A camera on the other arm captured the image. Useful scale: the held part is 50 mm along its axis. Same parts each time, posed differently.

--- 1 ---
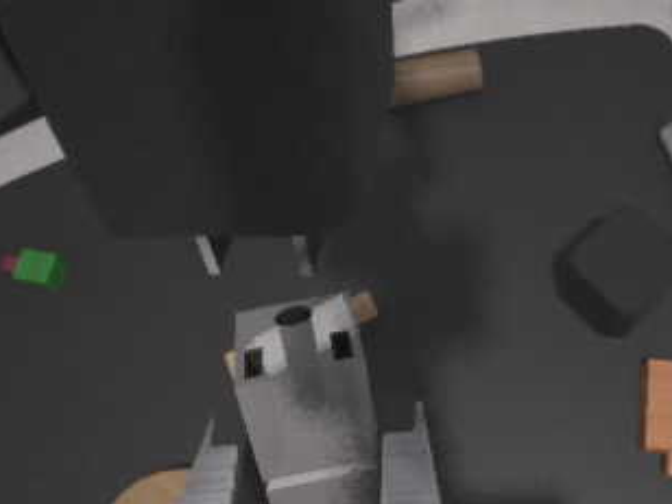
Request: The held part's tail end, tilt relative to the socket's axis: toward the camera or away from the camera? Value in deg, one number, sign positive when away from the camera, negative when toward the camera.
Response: -23

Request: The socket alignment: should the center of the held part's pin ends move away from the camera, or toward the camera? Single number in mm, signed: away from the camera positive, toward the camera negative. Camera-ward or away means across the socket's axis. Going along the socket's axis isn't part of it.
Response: -2

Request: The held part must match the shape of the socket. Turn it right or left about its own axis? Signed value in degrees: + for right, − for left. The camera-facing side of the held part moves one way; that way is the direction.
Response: 18

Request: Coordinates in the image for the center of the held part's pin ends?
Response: [274, 229]

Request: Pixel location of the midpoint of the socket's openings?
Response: [295, 335]

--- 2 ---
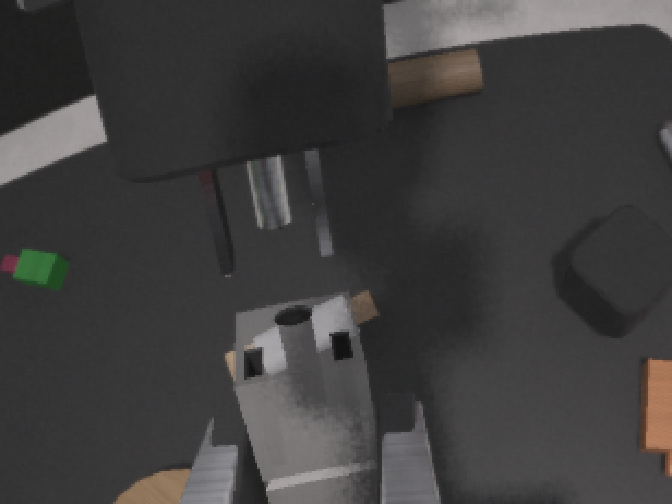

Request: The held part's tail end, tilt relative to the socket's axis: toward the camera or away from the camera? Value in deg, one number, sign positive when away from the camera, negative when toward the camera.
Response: 0

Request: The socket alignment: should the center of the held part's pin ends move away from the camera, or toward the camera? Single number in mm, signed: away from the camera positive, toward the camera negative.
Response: 0

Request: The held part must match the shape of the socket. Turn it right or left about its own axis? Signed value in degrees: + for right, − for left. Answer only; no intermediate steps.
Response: 0

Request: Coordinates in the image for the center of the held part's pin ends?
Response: [276, 241]

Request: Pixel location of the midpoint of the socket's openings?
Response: [295, 335]
